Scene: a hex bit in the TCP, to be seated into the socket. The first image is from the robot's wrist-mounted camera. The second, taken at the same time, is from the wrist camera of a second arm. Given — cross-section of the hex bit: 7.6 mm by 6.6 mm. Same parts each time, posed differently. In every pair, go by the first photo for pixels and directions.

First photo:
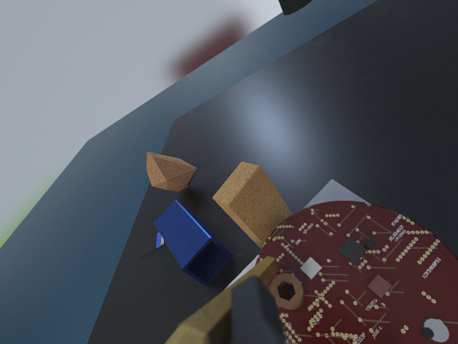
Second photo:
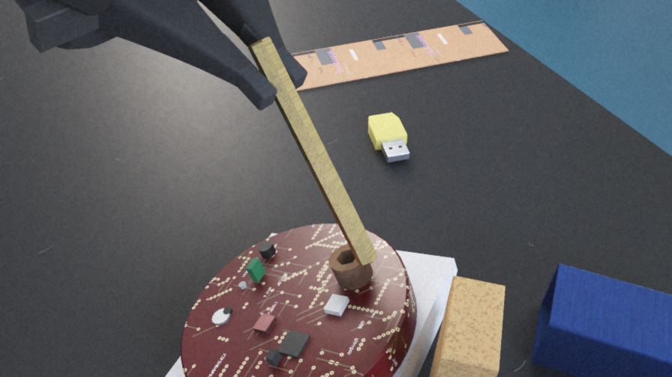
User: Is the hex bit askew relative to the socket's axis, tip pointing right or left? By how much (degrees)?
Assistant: 2° left

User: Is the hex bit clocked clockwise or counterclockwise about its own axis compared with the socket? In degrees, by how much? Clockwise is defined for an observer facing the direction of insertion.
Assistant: 2° counterclockwise

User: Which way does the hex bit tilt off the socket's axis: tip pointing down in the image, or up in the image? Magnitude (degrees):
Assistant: 18° up

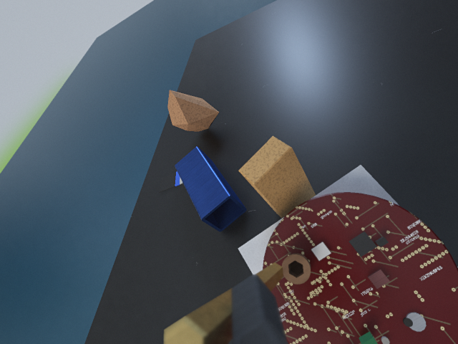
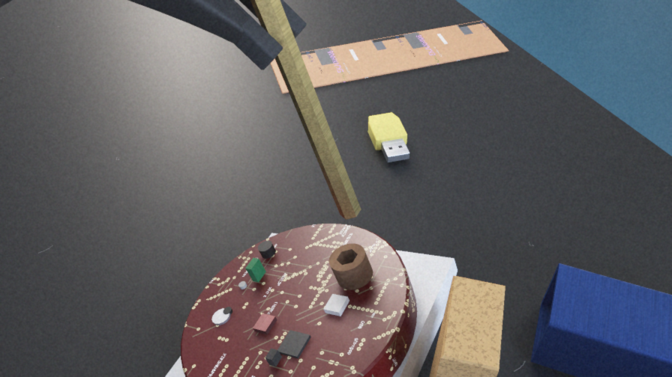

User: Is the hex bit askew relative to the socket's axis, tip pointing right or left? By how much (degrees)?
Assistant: 0°

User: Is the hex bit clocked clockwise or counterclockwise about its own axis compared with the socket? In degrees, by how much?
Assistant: 1° clockwise

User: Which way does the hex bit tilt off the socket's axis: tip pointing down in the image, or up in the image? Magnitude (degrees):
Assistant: 0°
